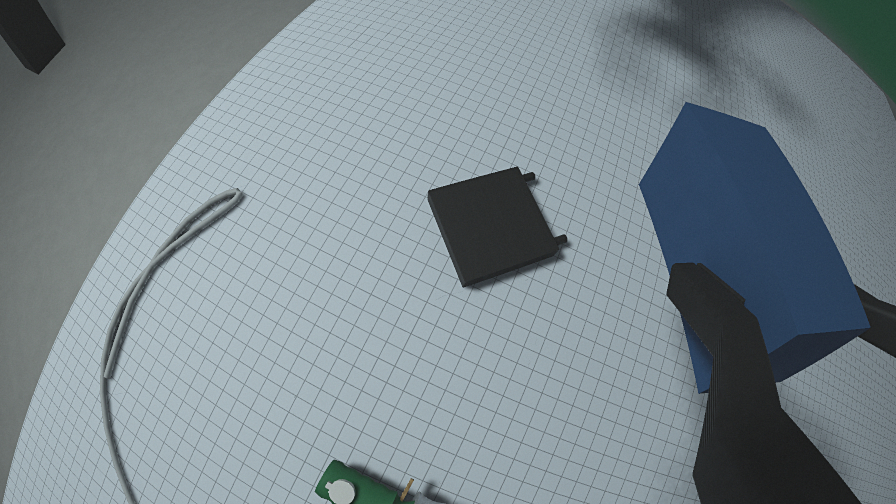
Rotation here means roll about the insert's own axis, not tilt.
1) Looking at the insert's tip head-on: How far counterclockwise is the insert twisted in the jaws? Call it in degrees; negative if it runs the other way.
8

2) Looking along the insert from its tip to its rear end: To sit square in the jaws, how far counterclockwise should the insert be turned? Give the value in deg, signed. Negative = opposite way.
-8

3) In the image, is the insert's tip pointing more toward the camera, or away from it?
away

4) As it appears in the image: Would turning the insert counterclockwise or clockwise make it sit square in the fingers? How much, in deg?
8° counterclockwise

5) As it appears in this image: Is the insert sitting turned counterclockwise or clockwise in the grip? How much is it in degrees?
8° clockwise
